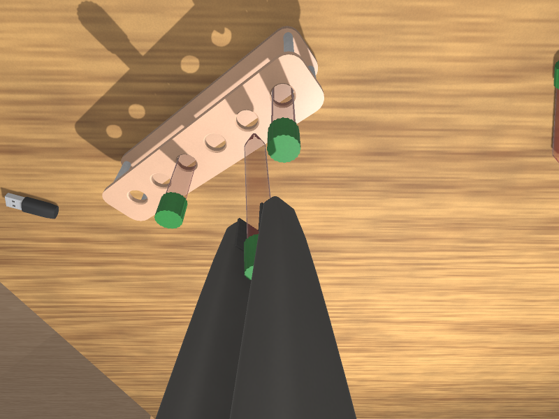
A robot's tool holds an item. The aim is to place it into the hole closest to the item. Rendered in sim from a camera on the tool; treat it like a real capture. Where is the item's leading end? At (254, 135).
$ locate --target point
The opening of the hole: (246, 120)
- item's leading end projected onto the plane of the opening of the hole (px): (255, 128)
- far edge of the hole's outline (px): (246, 130)

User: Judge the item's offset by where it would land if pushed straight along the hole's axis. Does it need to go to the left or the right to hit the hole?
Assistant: left

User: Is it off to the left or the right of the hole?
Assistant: right

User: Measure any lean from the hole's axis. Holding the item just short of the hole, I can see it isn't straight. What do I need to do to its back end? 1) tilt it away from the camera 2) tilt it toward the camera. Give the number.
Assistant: 2
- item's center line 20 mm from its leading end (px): (256, 161)

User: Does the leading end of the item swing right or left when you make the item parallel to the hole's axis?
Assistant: right
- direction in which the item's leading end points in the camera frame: [-0.09, -0.76, 0.64]
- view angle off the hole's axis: 31°

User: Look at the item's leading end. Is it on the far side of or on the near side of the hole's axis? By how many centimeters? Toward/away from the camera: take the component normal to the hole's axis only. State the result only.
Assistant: 0.36 cm to the far side

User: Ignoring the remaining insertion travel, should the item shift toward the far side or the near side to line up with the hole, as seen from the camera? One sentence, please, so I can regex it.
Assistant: It should shift toward the near side.
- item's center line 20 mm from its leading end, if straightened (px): (252, 159)
